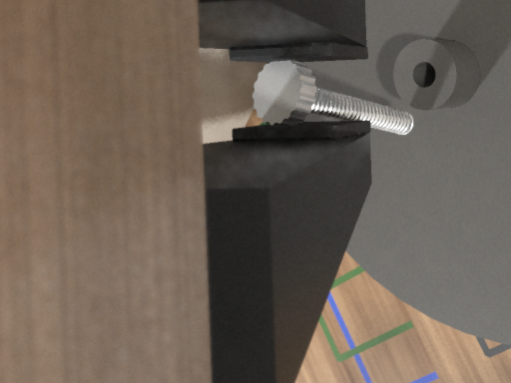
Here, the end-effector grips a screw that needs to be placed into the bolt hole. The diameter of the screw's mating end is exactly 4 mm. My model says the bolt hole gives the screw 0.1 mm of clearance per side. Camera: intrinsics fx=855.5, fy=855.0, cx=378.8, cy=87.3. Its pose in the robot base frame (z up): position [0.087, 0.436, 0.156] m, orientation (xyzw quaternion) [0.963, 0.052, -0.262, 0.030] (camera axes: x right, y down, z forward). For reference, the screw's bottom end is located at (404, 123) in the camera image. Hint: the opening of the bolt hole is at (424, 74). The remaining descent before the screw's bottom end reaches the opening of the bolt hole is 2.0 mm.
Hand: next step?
Tilt the screw's rear end 13° toward the bottom of the picture and 8° toward the viewer, pivoting on its leading end. Shift the screw 7.7 mm toward the top of the picture and 3.3 mm toward the viewer. Then guide it straight in.
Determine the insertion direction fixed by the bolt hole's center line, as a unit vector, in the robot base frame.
[0.00, 0.00, -1.00]
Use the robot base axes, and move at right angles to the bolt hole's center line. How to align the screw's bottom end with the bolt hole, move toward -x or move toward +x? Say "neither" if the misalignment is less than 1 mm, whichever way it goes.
+x
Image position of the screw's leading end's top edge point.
(405, 111)
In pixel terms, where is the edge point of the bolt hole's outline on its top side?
(423, 61)
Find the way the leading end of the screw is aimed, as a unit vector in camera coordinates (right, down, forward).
[0.62, 0.18, 0.76]
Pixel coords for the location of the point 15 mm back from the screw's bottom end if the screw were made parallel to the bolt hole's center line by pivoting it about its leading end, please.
(356, 130)
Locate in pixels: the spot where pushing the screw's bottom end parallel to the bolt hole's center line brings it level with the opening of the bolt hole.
(410, 122)
